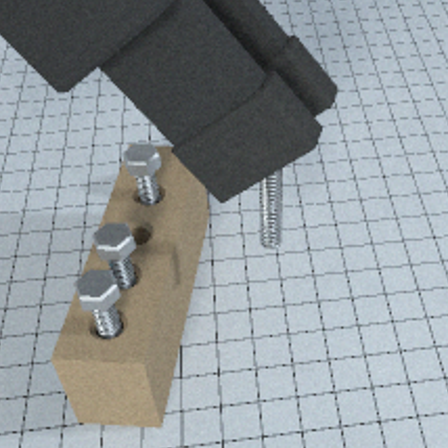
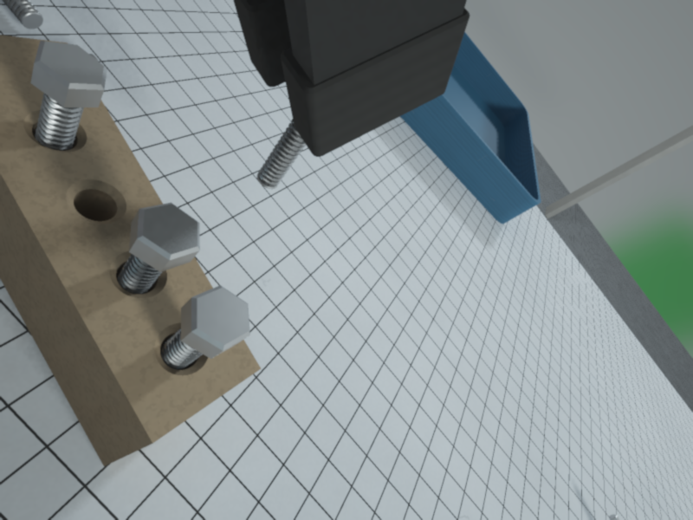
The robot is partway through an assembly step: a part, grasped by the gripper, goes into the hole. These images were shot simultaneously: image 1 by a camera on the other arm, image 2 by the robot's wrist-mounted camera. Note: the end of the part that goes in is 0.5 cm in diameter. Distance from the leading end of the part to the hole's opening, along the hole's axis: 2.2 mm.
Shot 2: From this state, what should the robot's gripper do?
Tilt the part's back end 5° right and 6° closer to the camera, pivoting on its leading end. Shift the part 21.2 mm left and 24.9 mm closer to the camera. Then push it straight in.
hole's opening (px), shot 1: (137, 233)
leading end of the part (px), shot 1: (270, 243)
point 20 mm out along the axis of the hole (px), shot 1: (122, 171)
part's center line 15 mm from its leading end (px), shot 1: (271, 191)
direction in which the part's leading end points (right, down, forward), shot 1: [-0.04, 0.80, 0.60]
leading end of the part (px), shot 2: (266, 181)
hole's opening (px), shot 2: (97, 201)
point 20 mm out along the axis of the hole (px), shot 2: (135, 113)
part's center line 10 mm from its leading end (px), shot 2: (289, 147)
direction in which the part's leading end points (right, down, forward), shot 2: [-0.57, 0.56, 0.60]
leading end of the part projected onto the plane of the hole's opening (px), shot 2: (261, 187)
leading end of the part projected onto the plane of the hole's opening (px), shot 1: (271, 249)
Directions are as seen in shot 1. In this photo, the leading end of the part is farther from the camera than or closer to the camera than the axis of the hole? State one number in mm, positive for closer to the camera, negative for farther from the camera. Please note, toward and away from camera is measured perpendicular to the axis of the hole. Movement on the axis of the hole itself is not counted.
+12.0
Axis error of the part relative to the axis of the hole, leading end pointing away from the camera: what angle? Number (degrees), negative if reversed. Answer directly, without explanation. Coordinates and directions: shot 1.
-7
